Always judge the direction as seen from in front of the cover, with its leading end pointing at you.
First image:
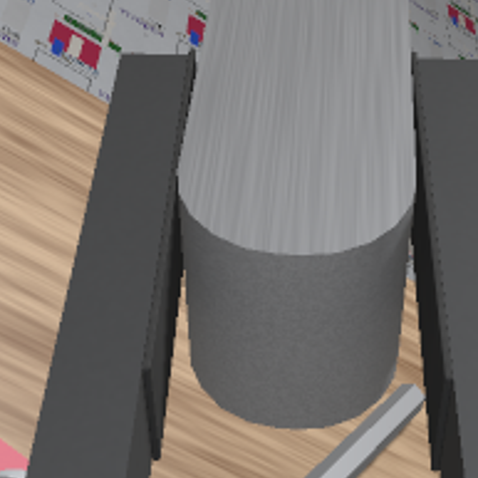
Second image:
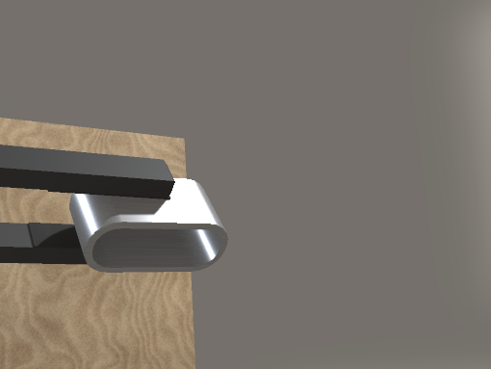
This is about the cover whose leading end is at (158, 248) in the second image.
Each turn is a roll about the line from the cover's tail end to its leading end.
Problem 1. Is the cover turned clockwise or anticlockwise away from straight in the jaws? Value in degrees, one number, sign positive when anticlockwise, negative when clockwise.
2

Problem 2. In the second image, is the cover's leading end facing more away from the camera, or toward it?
toward

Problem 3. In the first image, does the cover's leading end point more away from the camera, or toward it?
away
